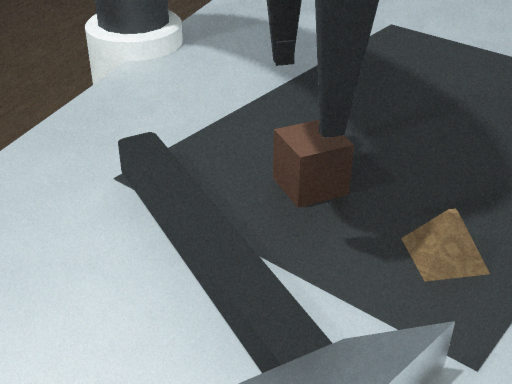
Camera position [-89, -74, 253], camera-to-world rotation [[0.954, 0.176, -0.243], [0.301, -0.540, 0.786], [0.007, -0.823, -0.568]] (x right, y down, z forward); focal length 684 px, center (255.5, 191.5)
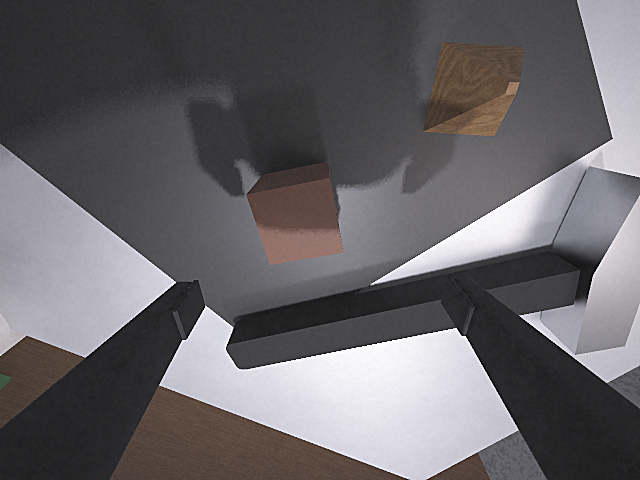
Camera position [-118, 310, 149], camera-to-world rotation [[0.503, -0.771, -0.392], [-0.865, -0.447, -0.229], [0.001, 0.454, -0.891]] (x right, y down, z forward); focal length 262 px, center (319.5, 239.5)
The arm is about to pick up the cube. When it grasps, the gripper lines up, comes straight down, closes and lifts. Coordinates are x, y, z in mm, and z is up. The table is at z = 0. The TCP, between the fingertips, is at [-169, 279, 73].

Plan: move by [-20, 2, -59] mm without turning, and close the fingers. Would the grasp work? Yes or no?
No

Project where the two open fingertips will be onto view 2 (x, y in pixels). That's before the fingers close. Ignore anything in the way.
[227, 251] and [374, 249]
